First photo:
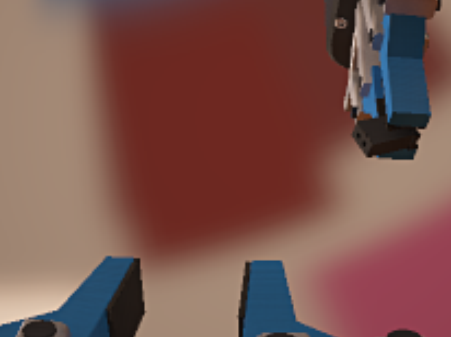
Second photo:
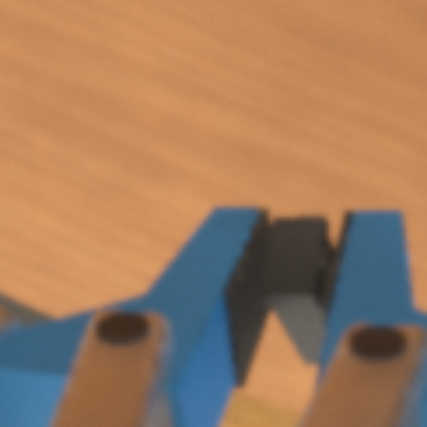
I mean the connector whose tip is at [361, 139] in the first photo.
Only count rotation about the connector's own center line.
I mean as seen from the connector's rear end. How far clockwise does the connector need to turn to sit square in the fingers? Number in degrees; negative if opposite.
-2.2
